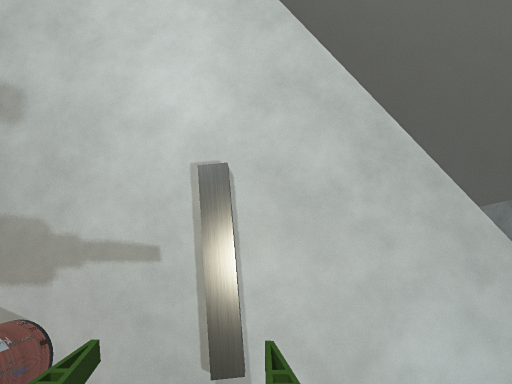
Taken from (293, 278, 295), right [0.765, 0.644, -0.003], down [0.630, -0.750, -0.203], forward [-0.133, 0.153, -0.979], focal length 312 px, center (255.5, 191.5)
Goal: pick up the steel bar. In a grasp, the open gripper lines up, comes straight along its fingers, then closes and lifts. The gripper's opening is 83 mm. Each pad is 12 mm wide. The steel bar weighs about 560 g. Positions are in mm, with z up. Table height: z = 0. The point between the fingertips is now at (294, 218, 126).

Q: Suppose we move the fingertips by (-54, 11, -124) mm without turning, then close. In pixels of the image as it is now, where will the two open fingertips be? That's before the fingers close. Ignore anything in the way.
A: (133, 260) and (223, 260)

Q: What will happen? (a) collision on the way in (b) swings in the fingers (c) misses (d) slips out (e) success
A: a

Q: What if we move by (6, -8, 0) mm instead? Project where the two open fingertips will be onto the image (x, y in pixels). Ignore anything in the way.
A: (97, 372) and (264, 373)

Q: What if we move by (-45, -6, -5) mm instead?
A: (37, 298) and (192, 299)

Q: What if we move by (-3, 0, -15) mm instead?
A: (109, 338) and (260, 339)

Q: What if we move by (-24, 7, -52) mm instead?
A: (120, 294) and (242, 294)
